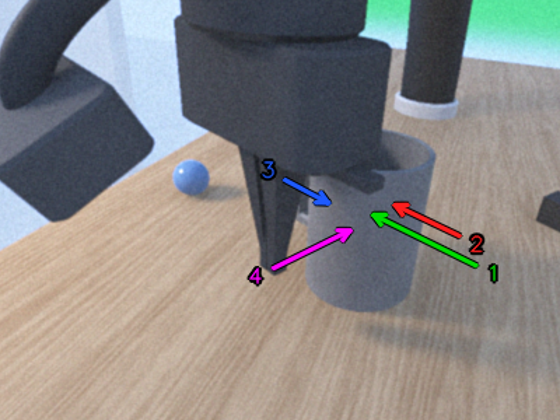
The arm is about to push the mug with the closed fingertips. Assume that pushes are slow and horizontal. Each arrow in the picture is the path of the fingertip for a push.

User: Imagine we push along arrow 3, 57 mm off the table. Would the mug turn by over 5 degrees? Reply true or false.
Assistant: true
